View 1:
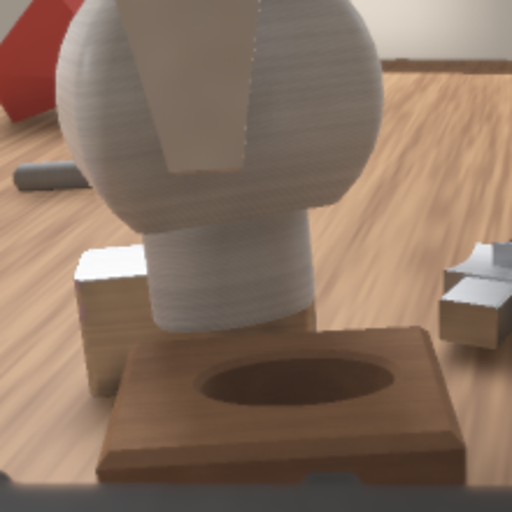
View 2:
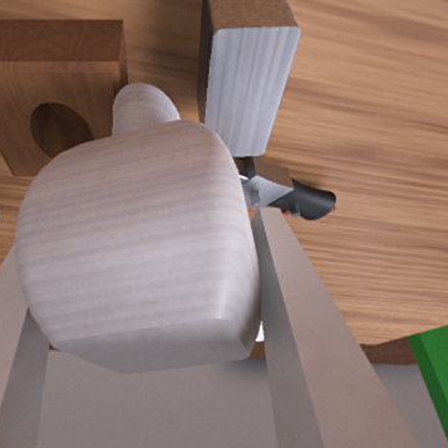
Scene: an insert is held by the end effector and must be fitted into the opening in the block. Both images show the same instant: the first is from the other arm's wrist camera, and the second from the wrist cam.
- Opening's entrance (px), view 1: (296, 376)
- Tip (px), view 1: (235, 312)
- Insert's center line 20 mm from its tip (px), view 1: (222, 192)
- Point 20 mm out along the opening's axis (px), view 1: (288, 242)
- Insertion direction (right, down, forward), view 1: [0.05, 0.87, 0.48]
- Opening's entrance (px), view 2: (61, 139)
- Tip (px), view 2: (148, 118)
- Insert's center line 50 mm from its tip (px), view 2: (161, 328)
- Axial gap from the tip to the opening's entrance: 1 mm
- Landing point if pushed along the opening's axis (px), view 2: (148, 116)
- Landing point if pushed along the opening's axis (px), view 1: (236, 316)
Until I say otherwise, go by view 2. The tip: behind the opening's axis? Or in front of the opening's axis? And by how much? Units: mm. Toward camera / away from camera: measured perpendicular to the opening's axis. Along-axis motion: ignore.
In front, 14 mm
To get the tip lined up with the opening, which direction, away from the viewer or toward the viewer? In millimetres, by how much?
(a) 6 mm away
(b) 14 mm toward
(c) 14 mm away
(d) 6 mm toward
c
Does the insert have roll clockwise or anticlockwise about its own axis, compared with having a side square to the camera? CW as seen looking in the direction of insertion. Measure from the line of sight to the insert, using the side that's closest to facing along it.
Anticlockwise
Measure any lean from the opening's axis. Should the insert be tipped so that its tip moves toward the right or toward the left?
Its tip should move toward the right.
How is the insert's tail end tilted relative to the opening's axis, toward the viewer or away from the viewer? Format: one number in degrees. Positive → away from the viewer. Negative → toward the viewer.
-3
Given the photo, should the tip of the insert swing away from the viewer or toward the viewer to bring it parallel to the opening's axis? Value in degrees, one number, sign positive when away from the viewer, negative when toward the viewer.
-3
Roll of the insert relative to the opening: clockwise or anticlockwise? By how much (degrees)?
Anticlockwise, 17 degrees
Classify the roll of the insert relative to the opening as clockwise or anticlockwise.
Anticlockwise
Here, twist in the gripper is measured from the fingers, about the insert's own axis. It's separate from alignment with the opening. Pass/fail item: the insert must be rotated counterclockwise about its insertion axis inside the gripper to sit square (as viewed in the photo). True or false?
False
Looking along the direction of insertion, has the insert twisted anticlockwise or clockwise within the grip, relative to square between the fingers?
anticlockwise
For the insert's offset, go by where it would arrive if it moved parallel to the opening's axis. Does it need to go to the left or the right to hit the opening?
left
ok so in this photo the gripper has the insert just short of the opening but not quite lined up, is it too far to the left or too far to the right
too far to the right
